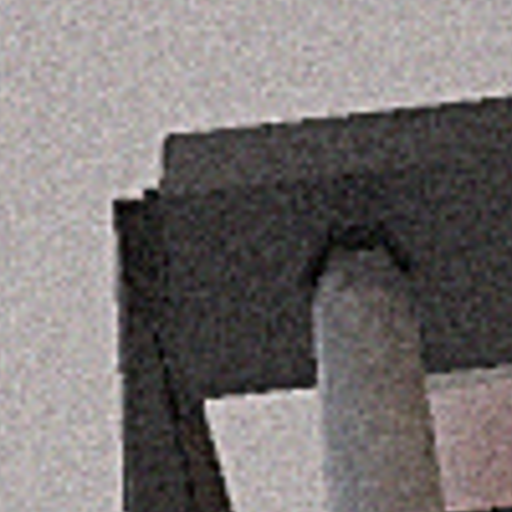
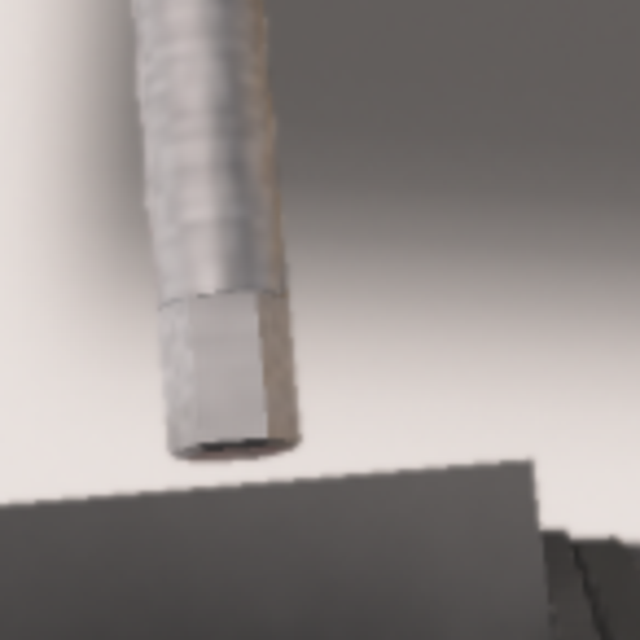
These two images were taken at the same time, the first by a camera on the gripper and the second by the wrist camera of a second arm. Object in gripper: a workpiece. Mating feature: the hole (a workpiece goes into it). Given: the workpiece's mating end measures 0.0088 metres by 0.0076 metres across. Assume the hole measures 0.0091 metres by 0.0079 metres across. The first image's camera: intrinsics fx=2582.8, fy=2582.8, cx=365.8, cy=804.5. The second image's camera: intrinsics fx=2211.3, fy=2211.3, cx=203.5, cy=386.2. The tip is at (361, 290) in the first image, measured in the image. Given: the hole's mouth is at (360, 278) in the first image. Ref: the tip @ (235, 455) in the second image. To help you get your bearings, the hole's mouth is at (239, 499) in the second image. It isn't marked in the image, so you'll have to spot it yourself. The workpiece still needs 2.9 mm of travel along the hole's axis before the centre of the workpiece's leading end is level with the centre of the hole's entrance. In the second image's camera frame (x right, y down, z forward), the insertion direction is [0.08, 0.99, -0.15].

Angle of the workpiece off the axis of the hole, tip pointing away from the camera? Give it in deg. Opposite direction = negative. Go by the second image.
0
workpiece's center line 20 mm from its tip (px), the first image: (371, 383)
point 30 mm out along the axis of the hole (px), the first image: (375, 420)
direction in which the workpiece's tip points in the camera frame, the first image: [-0.04, -0.55, 0.84]
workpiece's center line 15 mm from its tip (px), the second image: (216, 230)
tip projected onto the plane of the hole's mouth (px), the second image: (239, 499)
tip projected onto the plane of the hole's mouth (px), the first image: (360, 278)
